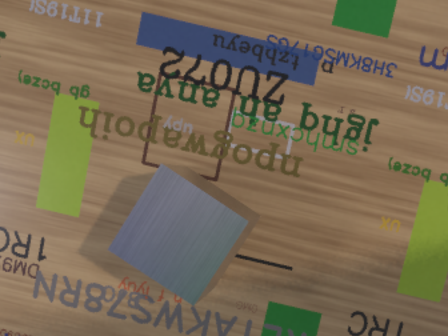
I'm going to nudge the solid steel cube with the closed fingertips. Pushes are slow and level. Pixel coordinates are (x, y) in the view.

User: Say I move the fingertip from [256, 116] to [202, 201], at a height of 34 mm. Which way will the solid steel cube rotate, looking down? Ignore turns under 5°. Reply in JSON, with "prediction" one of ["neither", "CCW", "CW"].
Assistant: {"prediction": "neither"}
